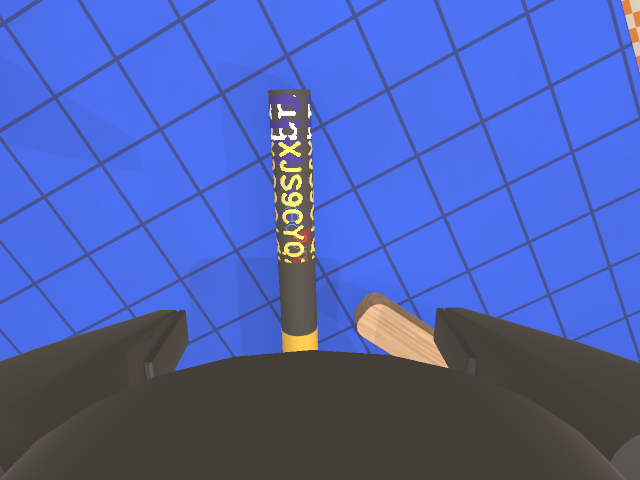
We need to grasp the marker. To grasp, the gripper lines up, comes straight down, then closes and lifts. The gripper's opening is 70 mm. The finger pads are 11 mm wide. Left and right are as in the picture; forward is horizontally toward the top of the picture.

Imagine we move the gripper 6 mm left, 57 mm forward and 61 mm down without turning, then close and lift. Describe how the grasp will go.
It's held firmly, and lifts cleanly.

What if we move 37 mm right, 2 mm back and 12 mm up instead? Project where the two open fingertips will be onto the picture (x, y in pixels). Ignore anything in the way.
[321, 355] and [589, 352]

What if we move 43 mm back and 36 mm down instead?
[225, 376] and [398, 374]

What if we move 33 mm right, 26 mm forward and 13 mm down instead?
[305, 224] and [538, 223]

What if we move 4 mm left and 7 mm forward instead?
[171, 303] and [422, 301]

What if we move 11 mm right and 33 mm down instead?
[244, 279] and [436, 278]

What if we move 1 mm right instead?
[189, 326] and [436, 323]

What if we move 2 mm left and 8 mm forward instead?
[179, 301] and [431, 299]

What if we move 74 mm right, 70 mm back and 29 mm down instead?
[408, 440] and [576, 438]
